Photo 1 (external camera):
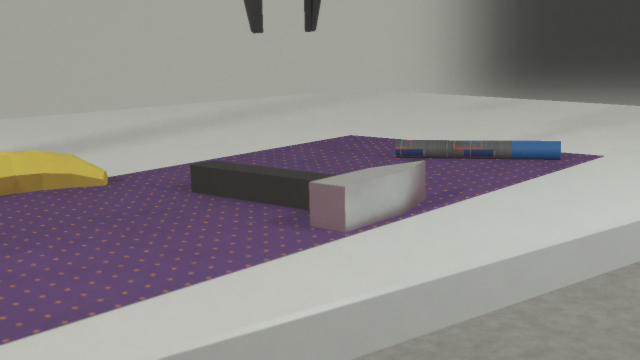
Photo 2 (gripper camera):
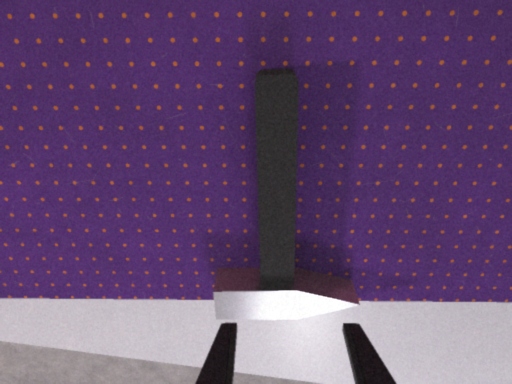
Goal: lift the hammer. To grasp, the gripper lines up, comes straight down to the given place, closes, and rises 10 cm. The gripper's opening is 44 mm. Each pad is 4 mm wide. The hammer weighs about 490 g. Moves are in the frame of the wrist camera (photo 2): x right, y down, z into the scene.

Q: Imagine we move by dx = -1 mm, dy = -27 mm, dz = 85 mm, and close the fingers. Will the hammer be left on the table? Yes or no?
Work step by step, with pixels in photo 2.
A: Open fingertips: (241, 237) and (309, 236)
Their height above the table: 25 mm
Way in: clear.
Between the pads: nothing. They close 5 mm short of it.
Answer: Yes
